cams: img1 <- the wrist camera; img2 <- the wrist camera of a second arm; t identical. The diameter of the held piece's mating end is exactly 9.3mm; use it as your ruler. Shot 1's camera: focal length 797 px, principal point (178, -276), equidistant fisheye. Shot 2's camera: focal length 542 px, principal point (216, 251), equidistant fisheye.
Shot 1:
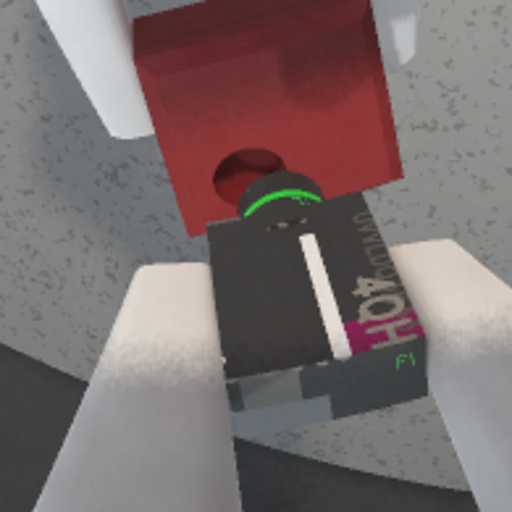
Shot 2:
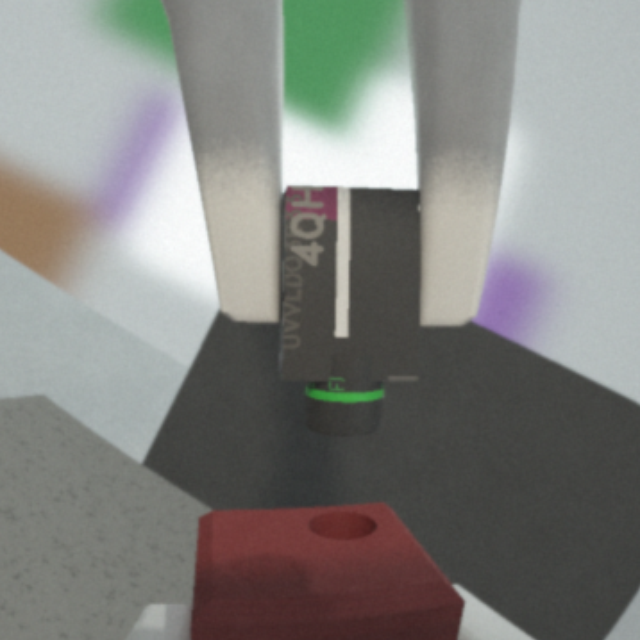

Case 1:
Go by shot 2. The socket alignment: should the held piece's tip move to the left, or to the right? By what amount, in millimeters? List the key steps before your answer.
Tip at (342, 426), socket at (342, 525)
Gap along the axis ≈ 16.3 mm
Pushed straight in, it lands at (335, 547)
Its miss has a component of 5.2 px to the left
Scale that way ≈ 7.56 px/mm
Offset = 5.2 / 7.56 = 0.7 mm
Answer: Right, 0.7 mm
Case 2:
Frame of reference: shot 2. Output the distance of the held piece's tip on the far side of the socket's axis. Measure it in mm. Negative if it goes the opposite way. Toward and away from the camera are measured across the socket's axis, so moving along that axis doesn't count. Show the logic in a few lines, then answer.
Shot 2: tip at (342, 426), socket at (342, 525)
Shot 1: tip at (280, 204), socket at (250, 178)
Let g be the gap along the axis, d the offset away from shot 2's camera, and s the offset to the right in shot 2
s ≈ -0.7 mm
In shot 2 it looks 11.8 mm out along the axis: 0.9 g + 0.43 d = 11.8
In shot 1 it looks 3.6 mm out along the axis: 0.56 g + 0.81 d - 0.2 s = 3.6
Solving: g = 16.5 mm, d = -7.2 mm
Answer: -7.2
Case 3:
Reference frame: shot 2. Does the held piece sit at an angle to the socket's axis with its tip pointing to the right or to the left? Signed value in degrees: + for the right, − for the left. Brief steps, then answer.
Tip at (342, 426)
20 mm back along its center line: (348, 259)
If it were straight, that would be at (344, 258)
The difference has a component of 4.1 px to the right
At about 8.48 px/mm, that's 4.1 / 8.48 = 0.5 mm
Its tail end leans asin(0.5 / 20) = 1° that way, so its tip points to the left
Answer: -1
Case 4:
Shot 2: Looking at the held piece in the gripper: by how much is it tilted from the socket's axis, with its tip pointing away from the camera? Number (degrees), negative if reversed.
-1
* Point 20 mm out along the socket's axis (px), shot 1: (276, 273)
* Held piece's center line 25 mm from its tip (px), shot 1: (324, 367)
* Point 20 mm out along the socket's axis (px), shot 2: (349, 386)
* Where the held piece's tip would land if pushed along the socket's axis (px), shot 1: (257, 132)
